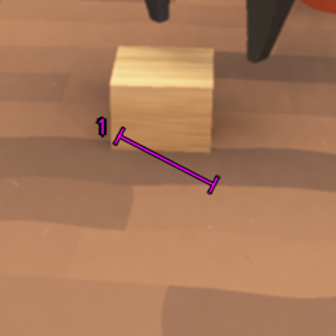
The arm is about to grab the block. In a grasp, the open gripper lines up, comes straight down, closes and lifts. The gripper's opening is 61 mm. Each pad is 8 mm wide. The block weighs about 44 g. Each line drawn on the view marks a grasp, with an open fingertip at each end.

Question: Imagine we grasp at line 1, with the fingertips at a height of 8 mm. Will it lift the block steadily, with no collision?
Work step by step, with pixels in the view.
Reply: Open fingertips: (119, 136) and (213, 184)
Way in: a finger hits the block at (110, 86).
Answer: No.
